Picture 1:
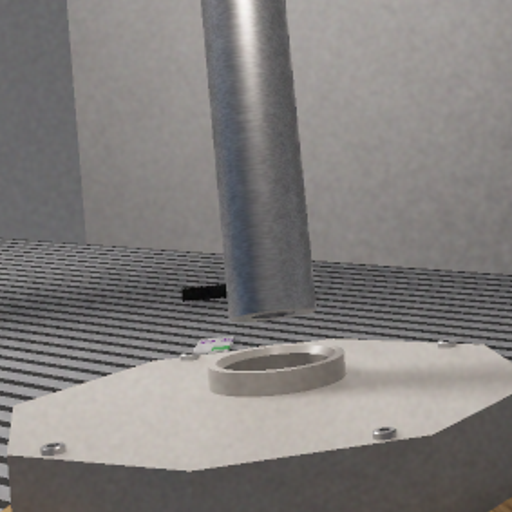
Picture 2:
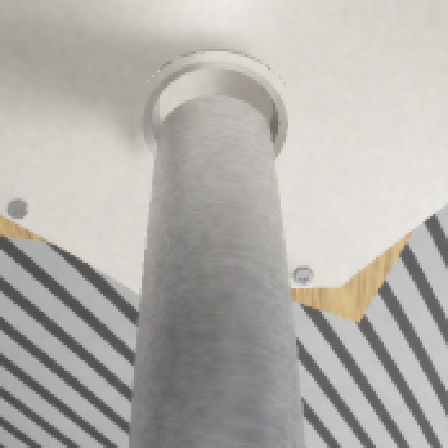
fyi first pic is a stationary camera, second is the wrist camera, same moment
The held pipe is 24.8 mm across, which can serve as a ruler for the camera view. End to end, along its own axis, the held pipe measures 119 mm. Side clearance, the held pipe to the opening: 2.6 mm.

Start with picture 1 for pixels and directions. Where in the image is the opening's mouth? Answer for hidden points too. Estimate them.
x=276, y=357
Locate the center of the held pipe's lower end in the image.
x=273, y=315
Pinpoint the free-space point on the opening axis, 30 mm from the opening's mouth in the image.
x=268, y=254
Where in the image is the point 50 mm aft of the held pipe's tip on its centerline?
x=257, y=146
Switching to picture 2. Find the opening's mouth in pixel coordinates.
x=215, y=125
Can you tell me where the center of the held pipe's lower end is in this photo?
x=214, y=141
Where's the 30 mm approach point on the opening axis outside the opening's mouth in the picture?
x=214, y=157
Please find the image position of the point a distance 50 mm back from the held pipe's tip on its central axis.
x=215, y=288
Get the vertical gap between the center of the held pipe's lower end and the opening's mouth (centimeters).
1.21 cm
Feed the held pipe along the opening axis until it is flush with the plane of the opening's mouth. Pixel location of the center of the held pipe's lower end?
x=215, y=129
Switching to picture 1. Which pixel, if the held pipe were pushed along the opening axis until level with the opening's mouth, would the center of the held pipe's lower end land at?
x=276, y=356
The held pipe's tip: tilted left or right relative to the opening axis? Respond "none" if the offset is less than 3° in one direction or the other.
none
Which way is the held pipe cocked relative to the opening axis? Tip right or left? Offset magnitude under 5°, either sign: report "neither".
neither
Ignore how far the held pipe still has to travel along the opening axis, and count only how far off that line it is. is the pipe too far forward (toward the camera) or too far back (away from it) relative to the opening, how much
too far back, 1.1 mm
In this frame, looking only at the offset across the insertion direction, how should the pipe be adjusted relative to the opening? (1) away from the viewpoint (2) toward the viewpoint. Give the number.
2
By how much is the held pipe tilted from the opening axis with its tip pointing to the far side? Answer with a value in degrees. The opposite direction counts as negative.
-16.0
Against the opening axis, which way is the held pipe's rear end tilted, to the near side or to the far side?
far side
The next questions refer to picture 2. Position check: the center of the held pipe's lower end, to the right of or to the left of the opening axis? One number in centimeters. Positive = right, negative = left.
0.00
